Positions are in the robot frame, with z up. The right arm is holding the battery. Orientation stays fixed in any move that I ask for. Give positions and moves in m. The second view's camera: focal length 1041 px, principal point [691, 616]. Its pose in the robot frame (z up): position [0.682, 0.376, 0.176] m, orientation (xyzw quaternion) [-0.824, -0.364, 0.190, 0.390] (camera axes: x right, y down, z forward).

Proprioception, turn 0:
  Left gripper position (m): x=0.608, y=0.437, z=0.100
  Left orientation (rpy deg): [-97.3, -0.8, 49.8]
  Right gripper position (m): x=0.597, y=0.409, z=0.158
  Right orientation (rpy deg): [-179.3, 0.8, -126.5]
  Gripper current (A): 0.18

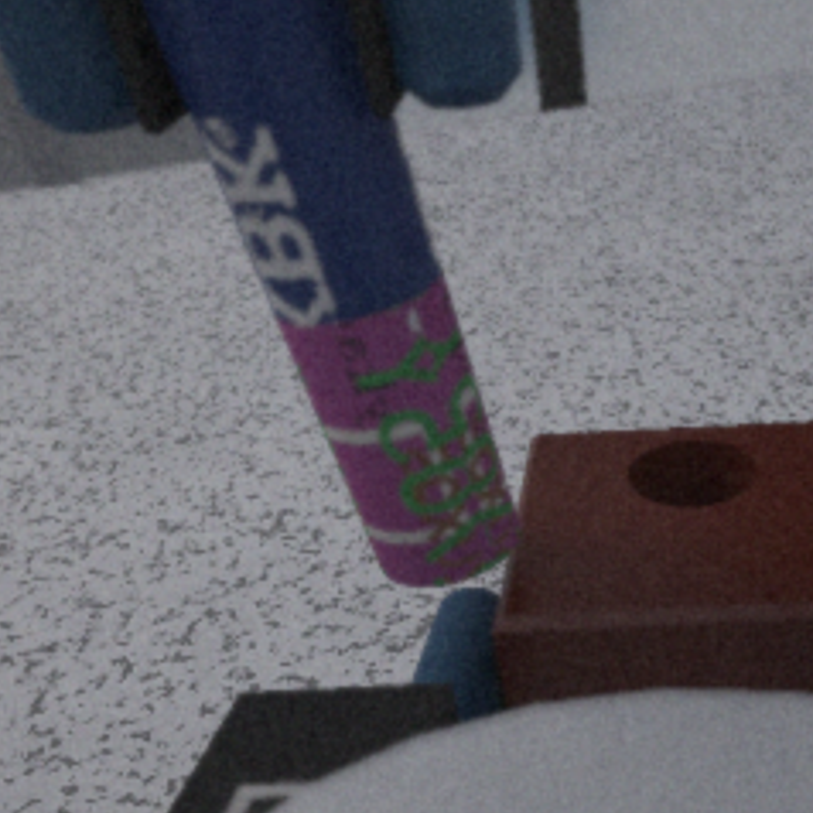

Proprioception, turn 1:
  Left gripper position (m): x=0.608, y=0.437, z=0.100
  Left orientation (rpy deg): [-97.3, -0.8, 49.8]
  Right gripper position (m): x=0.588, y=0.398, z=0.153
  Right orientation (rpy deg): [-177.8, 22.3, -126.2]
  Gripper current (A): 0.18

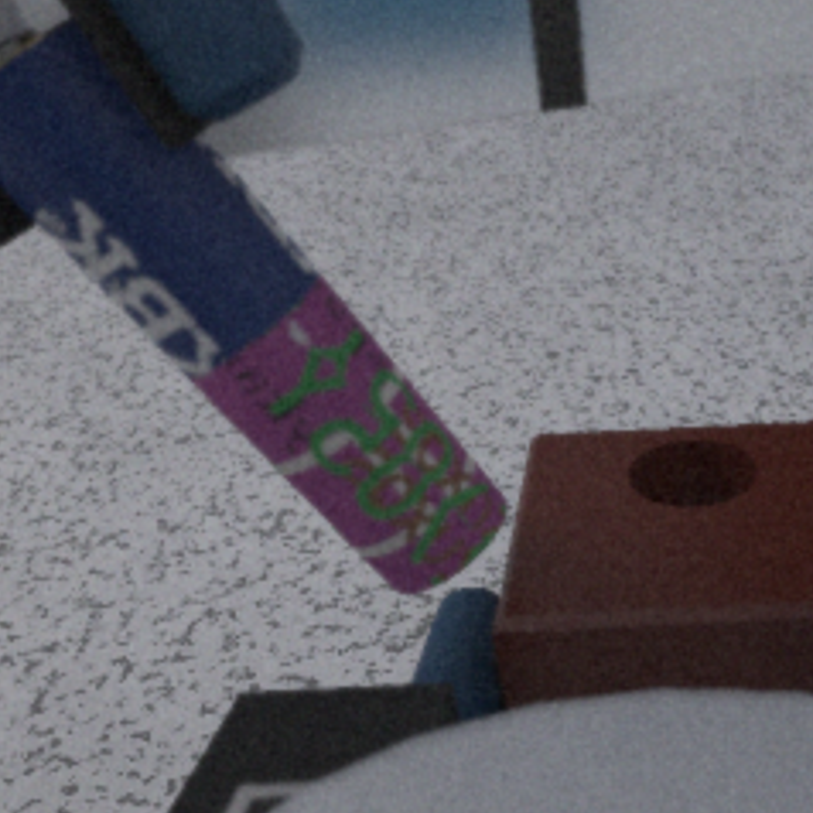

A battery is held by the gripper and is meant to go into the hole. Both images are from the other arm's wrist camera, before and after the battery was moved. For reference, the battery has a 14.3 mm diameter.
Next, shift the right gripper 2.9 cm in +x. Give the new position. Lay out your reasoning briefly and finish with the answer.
Now at x=0.588, y=0.398, z=0.153
Move by x=0.029, y=0.000, z=0.000
x: 0.588 + 0.029 = 0.617
y: 0.398 + 0.000 = 0.398
z: 0.153 + 0.000 = 0.153
Final answer: x=0.617, y=0.398, z=0.153
